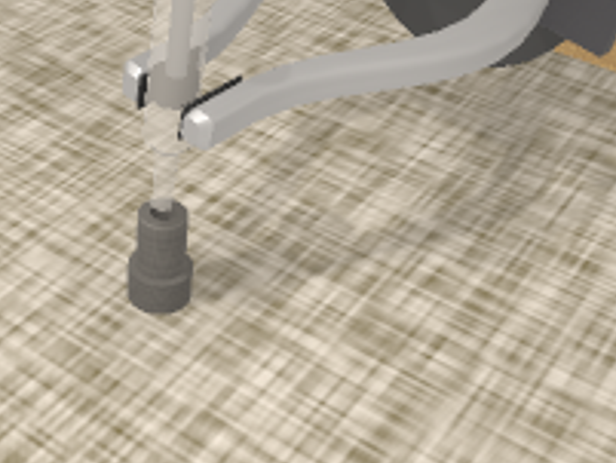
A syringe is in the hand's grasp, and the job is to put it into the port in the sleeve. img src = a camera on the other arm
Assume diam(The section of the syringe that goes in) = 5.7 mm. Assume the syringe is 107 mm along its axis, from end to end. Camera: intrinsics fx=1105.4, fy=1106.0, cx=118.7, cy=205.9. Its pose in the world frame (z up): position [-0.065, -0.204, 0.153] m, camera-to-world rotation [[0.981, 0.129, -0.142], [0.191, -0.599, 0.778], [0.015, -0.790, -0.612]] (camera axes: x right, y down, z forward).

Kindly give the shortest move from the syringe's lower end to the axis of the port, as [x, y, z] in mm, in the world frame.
[-0.5, 7.3, 0.0]

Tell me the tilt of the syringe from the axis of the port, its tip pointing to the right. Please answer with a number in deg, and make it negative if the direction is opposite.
-3

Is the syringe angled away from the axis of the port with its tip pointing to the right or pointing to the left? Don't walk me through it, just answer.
left

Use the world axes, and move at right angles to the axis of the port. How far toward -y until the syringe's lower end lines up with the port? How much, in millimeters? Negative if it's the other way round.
-7.3

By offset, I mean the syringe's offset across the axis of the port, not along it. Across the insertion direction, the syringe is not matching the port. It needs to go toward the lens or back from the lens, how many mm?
Back from the lens, 7.3 mm.

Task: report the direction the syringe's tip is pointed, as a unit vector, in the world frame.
[-0.04, -0.02, -1.00]

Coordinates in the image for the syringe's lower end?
(161,205)

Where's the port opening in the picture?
(163,212)

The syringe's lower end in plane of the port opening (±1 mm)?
no

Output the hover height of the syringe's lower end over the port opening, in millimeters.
7.8 mm

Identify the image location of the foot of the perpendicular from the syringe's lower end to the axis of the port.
(164,186)

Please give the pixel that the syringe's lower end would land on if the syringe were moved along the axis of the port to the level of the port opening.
(160,231)
